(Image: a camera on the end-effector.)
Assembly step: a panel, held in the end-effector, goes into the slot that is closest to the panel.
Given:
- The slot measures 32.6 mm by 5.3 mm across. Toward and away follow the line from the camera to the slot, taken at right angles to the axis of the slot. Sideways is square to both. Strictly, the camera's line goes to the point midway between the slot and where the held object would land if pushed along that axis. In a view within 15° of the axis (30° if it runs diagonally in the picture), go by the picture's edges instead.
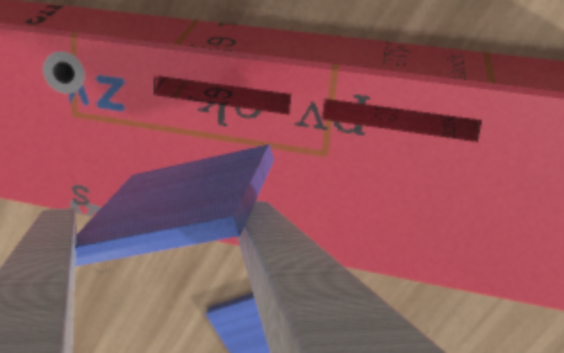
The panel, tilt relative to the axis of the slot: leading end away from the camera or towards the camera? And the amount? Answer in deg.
Away, 9°
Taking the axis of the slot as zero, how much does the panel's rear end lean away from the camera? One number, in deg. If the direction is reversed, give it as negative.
-9
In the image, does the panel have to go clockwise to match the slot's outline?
Yes.
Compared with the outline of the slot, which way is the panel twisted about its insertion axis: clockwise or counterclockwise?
It's twisted counterclockwise.
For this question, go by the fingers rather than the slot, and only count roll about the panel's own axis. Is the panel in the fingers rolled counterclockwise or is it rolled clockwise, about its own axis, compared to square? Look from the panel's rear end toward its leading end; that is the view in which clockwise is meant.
Counterclockwise
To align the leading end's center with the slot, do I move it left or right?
Left
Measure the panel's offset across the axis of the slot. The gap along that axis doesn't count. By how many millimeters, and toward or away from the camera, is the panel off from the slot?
4.7 mm away from the camera.
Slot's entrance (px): (220, 94)
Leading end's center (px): (201, 167)
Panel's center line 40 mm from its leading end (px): (149, 240)
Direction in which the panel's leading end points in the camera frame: [0.34, -0.20, 0.92]
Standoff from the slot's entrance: 25.5 mm
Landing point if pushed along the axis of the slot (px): (226, 118)
